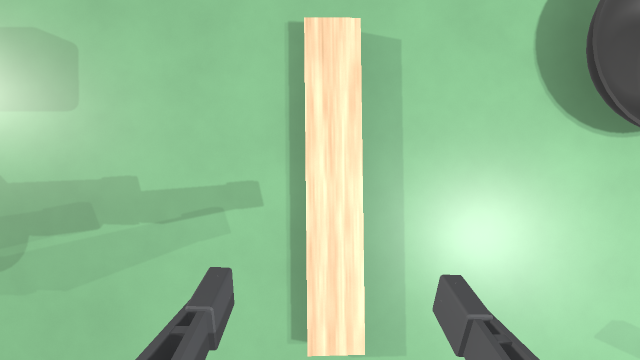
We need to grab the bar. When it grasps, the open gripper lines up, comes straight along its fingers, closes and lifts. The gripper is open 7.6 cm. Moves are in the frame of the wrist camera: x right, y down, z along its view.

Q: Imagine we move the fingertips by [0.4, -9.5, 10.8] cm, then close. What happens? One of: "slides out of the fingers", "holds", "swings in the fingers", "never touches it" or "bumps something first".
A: holds

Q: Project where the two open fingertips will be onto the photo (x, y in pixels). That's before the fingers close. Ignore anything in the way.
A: [284, 109] and [381, 113]

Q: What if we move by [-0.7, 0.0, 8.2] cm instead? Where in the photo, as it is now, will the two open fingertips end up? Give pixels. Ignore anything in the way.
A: [262, 238] and [374, 242]

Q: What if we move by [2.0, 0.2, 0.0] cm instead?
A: [287, 292] and [488, 298]

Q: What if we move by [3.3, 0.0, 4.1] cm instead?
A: [320, 255] and [463, 260]

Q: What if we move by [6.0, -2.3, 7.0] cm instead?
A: [364, 205] and [481, 210]

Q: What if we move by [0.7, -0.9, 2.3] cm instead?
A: [265, 246] and [429, 252]

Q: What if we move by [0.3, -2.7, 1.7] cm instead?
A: [253, 209] and [425, 216]

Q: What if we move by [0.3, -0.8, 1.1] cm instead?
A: [248, 255] and [430, 262]

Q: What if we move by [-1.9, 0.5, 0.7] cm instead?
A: [191, 292] and [381, 298]
